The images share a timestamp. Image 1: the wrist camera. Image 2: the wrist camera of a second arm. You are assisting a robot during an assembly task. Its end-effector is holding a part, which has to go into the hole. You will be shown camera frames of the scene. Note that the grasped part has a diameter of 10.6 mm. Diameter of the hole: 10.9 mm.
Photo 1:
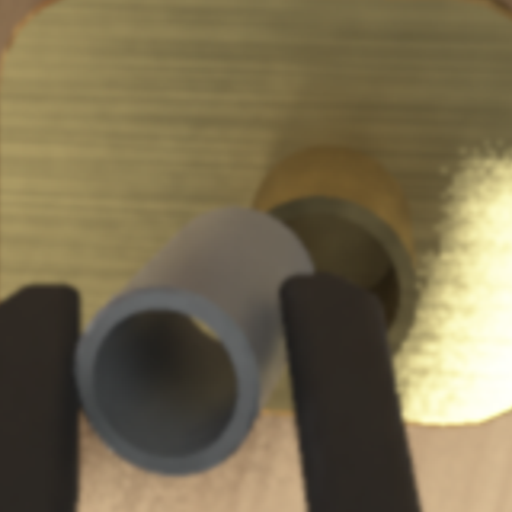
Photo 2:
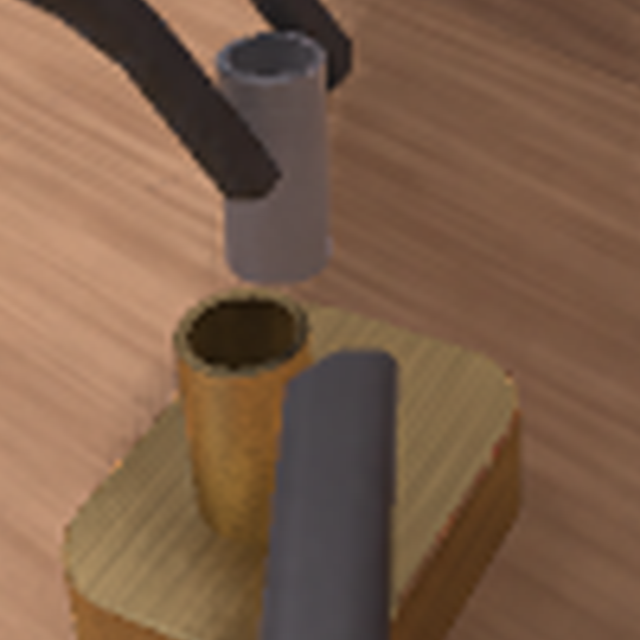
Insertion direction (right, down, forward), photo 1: [0.20, 0.00, 0.98]
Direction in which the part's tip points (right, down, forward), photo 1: [0.30, -0.01, 0.95]
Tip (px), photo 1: [238, 284]
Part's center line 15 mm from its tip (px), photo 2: [273, 122]
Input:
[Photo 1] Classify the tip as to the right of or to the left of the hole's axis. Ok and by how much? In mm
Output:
5.5 mm left
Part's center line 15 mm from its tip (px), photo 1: [192, 346]
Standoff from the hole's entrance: 6.0 mm
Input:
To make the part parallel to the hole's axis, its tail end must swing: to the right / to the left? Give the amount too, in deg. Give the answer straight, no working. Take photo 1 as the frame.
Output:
6 deg right
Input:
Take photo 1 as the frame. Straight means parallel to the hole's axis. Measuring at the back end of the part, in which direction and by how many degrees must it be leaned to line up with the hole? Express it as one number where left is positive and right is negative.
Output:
-6°
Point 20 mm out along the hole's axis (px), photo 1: [311, 374]
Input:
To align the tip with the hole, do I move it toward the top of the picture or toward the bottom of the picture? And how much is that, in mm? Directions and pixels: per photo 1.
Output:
1.6 mm down
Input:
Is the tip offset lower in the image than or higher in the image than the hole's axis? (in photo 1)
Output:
Higher
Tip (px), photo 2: [278, 255]
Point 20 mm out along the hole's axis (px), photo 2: [221, 166]
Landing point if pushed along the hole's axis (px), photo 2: [283, 302]
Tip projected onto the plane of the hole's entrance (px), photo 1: [245, 263]
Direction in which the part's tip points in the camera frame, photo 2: [0.01, 0.93, 0.37]
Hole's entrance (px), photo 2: [241, 331]
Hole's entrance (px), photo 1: [322, 289]
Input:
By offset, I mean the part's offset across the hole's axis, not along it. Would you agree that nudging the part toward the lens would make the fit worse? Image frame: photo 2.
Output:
No
